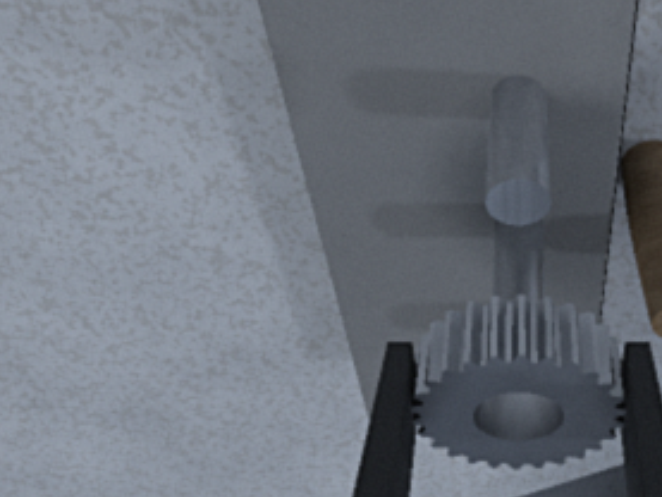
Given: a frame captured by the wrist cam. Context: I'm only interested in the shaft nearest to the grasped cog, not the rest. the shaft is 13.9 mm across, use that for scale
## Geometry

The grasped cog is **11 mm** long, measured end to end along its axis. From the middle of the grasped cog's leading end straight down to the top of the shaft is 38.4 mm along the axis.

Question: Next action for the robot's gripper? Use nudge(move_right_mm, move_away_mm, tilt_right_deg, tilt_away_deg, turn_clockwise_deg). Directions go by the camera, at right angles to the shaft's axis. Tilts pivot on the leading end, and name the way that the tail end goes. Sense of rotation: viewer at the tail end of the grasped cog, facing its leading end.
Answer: nudge(0.0, -0.5, 0, 0, 0)

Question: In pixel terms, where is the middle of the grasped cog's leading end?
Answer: [518, 358]

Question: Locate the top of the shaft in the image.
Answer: [518, 202]

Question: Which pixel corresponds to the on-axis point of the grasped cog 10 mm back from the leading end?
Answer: [518, 409]

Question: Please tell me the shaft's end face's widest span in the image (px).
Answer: 65

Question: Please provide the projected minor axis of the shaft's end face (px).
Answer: 46

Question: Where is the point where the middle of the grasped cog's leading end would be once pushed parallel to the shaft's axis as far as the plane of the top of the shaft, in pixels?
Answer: [518, 204]
